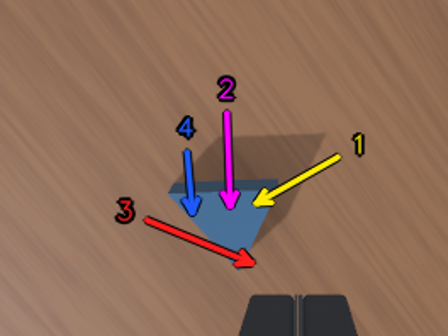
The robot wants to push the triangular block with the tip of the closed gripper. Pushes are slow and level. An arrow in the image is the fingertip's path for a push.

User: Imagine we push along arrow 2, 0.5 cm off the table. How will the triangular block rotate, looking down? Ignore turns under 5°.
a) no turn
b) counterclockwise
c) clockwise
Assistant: a
